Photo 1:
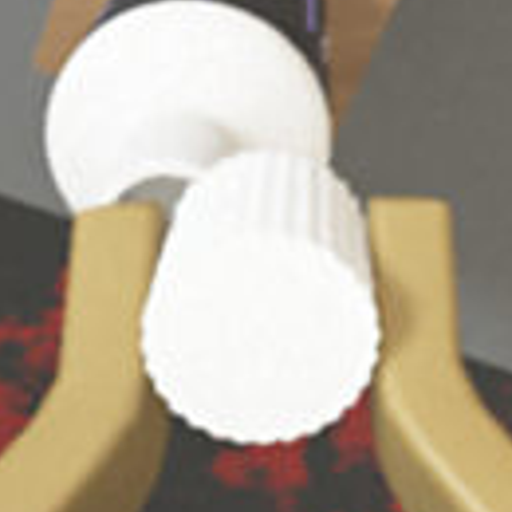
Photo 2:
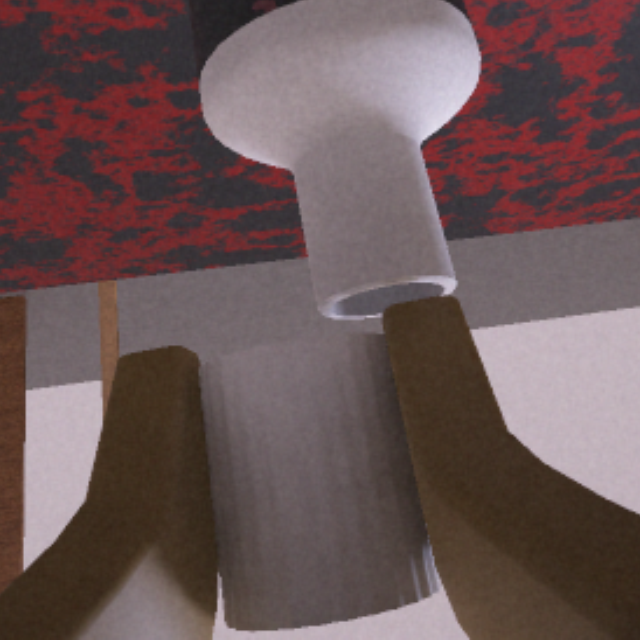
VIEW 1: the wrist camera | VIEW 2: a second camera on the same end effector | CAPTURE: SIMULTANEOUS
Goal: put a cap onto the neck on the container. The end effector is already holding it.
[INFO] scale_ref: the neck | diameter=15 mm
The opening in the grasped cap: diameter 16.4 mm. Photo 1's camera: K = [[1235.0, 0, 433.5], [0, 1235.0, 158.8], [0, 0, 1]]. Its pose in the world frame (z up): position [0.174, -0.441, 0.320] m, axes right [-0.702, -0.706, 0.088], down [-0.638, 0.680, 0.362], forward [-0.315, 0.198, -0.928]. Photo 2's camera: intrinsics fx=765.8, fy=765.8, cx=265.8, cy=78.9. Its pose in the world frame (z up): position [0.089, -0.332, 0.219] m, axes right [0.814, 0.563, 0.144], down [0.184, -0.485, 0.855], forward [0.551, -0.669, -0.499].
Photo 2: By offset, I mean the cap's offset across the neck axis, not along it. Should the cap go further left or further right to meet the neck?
right

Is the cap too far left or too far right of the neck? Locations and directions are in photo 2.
left

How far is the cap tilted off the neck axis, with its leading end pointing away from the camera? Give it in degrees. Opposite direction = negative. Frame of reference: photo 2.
-3

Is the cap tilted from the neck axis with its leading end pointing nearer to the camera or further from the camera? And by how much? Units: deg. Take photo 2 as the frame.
nearer, 3 degrees

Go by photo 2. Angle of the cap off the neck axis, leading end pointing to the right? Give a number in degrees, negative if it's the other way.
0

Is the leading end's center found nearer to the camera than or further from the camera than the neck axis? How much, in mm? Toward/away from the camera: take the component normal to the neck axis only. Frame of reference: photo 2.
further, 0.2 mm

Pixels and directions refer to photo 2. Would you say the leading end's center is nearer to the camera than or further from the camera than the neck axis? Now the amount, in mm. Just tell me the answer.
further, 0.2 mm

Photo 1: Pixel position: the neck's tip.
(167, 228)

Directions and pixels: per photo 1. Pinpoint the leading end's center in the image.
(270, 242)

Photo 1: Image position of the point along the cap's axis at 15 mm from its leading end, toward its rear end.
(264, 305)

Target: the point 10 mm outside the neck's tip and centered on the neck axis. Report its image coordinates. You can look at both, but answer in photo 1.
(155, 271)

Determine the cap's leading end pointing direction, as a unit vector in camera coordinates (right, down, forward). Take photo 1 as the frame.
[-0.09, -0.32, 0.94]

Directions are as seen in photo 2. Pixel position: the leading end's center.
(293, 354)

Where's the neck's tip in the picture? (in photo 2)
(387, 300)

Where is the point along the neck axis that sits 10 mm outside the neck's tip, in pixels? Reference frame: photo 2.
(409, 400)

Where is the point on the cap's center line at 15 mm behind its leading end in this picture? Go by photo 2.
(319, 517)

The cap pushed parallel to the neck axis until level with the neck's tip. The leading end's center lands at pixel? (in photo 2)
(287, 318)

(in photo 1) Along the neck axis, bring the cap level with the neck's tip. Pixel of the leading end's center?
(271, 227)
